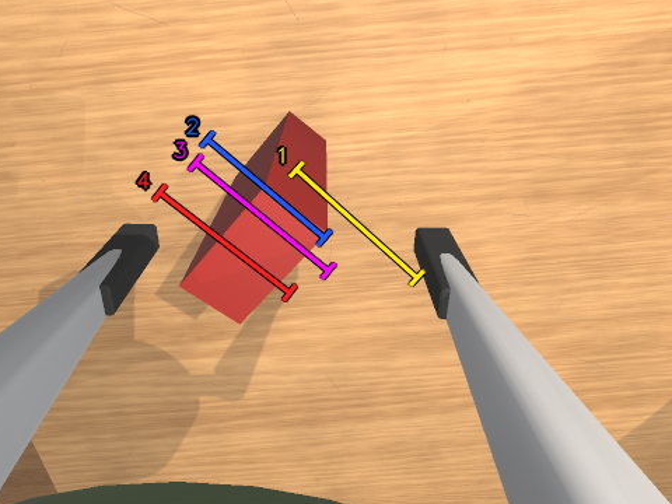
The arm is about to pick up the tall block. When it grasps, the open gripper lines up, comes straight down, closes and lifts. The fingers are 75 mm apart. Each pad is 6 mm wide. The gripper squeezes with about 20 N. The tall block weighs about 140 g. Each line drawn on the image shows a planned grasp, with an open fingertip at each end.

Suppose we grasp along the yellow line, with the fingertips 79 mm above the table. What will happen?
A finger hits the tall block on the way in.
